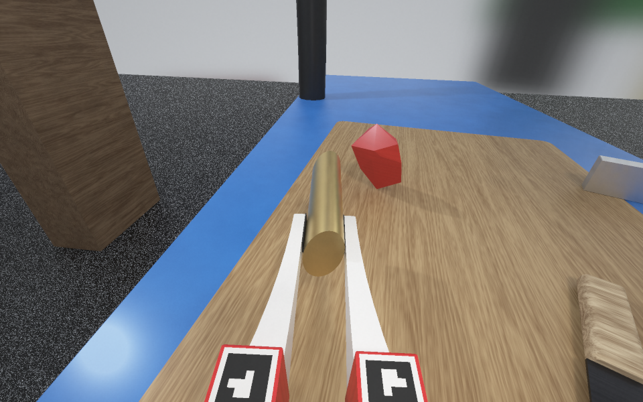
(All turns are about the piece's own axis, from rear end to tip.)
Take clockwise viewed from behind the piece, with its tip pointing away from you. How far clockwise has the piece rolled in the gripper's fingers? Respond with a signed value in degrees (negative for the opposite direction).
14
